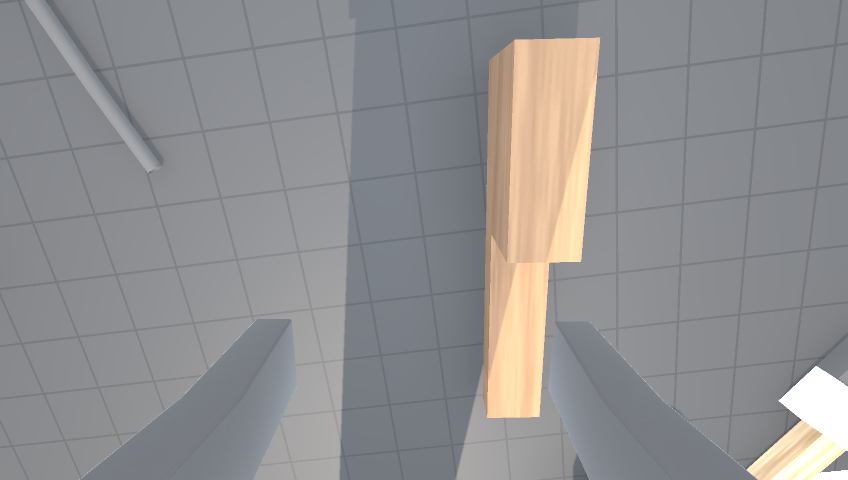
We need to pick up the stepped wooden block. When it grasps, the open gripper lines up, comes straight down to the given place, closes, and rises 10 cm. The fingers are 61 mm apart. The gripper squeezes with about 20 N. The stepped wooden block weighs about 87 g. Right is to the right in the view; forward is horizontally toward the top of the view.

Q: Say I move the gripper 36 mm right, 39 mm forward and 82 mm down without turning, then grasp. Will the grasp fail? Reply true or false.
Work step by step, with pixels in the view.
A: Open fingertips: [438, 154] and [592, 155]
Their height above the table: 25 mm
Way in: clear.
The fingers overlap it by 29 mm from their tips.
Width at the pads: 27 mm
Once gripped, the pads press on it head-on.
Weight: about 87 g
Center of mass: [524, 209], 23 mm horizontally from the middle of where it's gripped
The pads can hold that.
Answer: false
